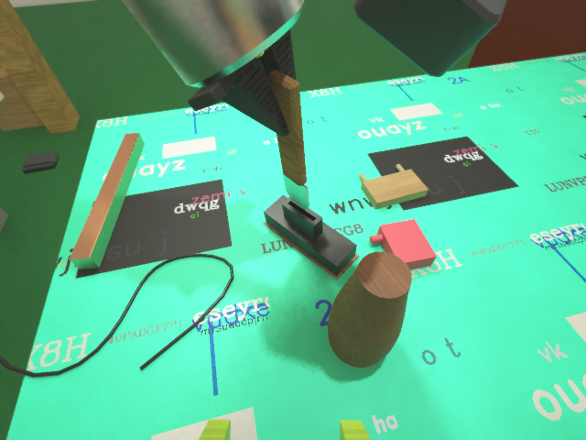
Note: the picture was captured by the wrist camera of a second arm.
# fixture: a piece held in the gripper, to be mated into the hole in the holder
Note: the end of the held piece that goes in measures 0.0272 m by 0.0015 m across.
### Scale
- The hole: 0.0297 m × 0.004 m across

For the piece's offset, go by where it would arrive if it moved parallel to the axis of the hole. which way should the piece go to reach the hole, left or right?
right

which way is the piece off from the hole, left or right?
left

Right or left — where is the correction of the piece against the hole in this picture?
Right

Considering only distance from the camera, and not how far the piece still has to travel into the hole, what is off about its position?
It is too far from the camera

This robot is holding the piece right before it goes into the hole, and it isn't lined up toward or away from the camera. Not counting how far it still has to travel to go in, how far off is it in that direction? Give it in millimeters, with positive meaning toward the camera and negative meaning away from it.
-2.8 mm

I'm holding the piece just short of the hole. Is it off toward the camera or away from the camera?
It's off away from the camera.

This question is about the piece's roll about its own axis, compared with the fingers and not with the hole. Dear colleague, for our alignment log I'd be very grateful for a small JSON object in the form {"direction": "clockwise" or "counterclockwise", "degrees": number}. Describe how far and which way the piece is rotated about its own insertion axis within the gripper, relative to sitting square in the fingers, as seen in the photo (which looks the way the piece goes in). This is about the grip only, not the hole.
{"direction": "clockwise", "degrees": 21.2}

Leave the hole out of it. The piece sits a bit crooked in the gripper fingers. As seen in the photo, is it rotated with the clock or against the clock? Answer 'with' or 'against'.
with

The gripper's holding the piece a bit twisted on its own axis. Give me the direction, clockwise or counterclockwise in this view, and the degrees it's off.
Clockwise, 21.2°

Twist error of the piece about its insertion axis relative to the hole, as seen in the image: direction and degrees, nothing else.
clockwise 4.4°
